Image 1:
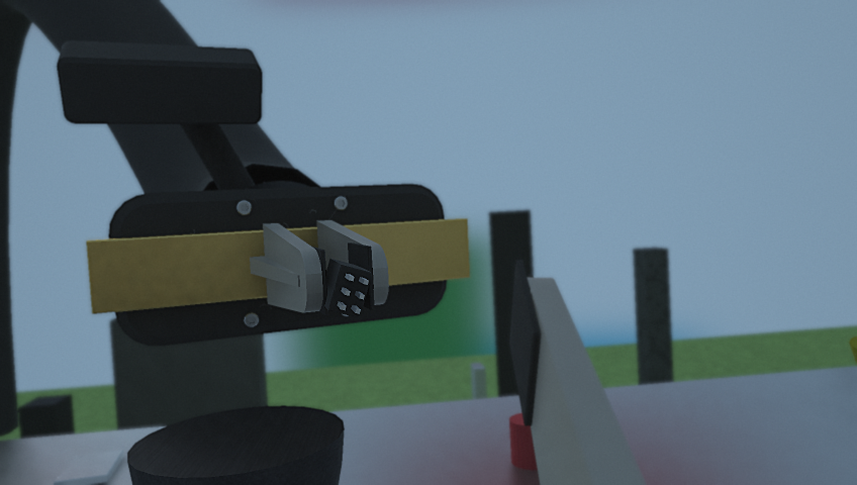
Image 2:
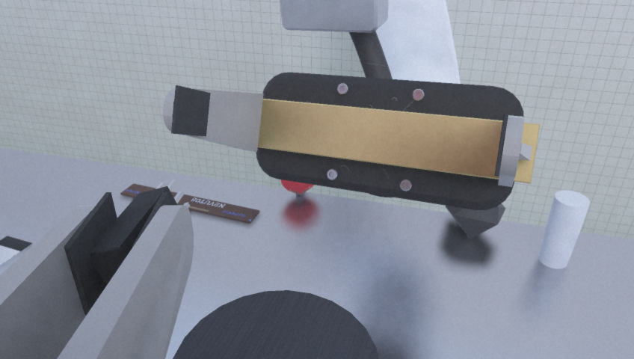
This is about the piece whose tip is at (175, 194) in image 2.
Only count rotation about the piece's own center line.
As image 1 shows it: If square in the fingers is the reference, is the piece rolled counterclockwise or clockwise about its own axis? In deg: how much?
19° clockwise
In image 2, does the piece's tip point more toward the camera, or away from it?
away
